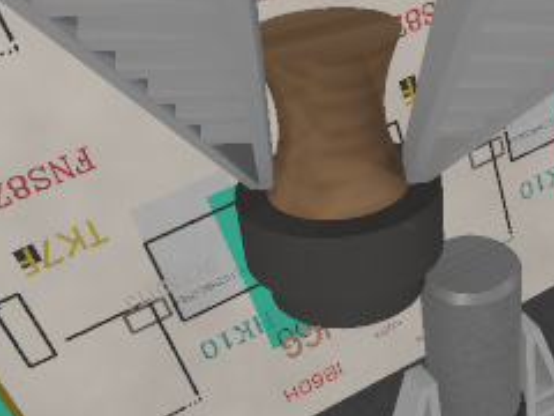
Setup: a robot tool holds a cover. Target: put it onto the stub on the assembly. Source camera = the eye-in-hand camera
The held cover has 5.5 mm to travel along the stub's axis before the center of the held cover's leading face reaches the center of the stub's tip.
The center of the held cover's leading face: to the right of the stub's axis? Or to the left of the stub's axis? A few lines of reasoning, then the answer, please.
Leading end at (348, 281), stub at (469, 263)
Gap along the axis ≈ 5.5 mm
Pushed straight on, it lands at (351, 302)
Its miss has a component of 120.7 px left
Scale that way ≈ 5.26 px/mm
Offset = 120.7 / 5.26 = 22.9 mm
=> left
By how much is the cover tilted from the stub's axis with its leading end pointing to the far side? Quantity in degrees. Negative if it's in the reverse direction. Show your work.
If it were straight, the cover would be seen about 48° from end-on
It's seen about 55° from end-on
Its tail end leans 55 - 48 = 7° to the far side, so its leading end points to the near side
=> -7
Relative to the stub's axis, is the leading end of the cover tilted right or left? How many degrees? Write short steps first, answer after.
Leading end at (348, 281)
30 mm back along its center line: (332, 130)
If it were straight, that would be at (325, 142)
The difference has a component of 7.0 px right
At about 6.19 px/mm, that's 7.0 / 6.19 = 1.1 mm
Its tail end leans asin(1.1 / 30) = 2° that way, so its leading end points left
=> left, 2°
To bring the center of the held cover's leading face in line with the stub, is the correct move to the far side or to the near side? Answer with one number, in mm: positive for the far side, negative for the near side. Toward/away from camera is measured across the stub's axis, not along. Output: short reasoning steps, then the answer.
Leading end at (348, 281), stub at (469, 263)
Gap along the axis ≈ 5.5 mm
Pushed straight on, it lands at (351, 302)
Its miss has a component of 27.6 px to the near side
Scale that way ≈ 3.58 px/mm
Offset = 27.6 / 3.58 = 7.7 mm
=> 7.7
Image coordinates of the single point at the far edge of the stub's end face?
(464, 235)
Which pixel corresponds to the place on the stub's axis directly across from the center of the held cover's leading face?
(468, 241)
